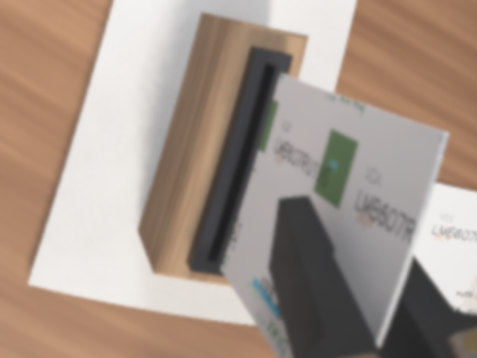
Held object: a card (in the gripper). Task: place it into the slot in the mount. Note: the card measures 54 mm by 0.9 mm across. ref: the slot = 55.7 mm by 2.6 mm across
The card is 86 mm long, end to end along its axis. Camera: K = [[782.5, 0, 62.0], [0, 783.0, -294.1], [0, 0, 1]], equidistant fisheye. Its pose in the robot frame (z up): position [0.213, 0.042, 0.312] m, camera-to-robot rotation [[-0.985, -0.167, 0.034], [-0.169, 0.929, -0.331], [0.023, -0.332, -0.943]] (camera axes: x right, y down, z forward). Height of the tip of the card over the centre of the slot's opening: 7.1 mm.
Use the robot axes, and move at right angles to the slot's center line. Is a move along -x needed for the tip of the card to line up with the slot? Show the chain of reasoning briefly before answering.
Move right ≈ -0.7 mm, along [-0.99, -0.17, 0.00]
Move down in the image ≈ -0.4 mm, along [-0.17, 0.99, 0.00]
x: -0.7 × -0.99 + -0.4 × -0.17 = 0.8 mm
Answer: no
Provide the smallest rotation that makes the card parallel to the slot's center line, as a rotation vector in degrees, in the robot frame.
[0, 0, 0]
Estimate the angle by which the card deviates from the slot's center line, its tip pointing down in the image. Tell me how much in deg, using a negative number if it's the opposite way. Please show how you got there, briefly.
Tip at (253, 174)
50 mm back along its center line: (319, 232)
If it were straight, that would be at (319, 232)
The difference has a component of 0.0 px up in the image
At about 4.66 px/mm, that's 0.0 / 4.66 = 0.0 mm
Its back end leans asin(0.0 / 50) = 0° that way
Answer: 0
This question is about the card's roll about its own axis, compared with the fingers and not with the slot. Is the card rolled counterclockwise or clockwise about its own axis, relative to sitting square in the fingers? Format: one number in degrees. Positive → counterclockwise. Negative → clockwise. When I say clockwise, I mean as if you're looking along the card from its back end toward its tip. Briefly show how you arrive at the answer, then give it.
Across its tip, its midline runs from (223, 264) to (280, 78)
Square in the fingers, that would run from (250, 265) to (253, 77)
So it's rolled about 16° clockwise
Answer: -16
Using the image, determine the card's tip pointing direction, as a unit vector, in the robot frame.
[0.00, 0.00, -1.00]
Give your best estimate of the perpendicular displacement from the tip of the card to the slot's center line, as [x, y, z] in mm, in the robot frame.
[0.8, -0.3, 0.0]
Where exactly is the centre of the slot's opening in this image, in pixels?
(243, 166)
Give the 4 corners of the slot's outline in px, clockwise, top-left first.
(267, 64), (276, 66), (217, 262), (207, 261)
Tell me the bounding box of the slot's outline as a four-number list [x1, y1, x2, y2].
[207, 64, 276, 262]
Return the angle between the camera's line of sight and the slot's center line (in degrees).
20
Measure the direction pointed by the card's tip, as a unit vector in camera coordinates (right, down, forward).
[-0.02, 0.33, 0.94]
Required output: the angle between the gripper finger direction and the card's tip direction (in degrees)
19
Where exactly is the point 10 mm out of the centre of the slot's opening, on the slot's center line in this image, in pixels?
(253, 175)
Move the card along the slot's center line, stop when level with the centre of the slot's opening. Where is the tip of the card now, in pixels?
(246, 167)
